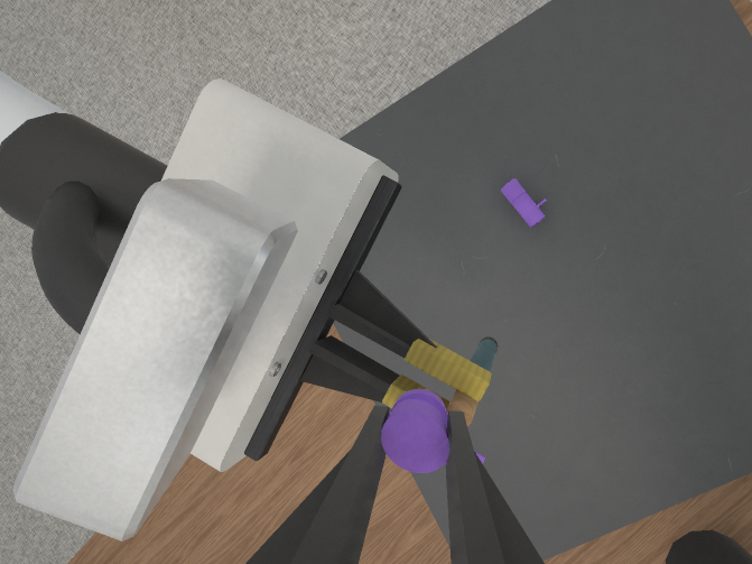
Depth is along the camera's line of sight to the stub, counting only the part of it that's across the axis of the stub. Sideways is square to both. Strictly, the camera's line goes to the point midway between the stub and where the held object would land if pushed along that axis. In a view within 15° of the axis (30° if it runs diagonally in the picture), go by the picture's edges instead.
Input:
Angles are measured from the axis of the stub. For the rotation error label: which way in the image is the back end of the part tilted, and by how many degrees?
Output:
Right, 4°

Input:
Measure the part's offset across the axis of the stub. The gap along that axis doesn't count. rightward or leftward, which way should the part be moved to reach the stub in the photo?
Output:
rightward

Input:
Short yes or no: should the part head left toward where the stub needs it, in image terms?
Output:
No

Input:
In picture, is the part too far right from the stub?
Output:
No

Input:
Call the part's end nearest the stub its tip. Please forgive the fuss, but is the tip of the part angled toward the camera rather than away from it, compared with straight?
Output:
No
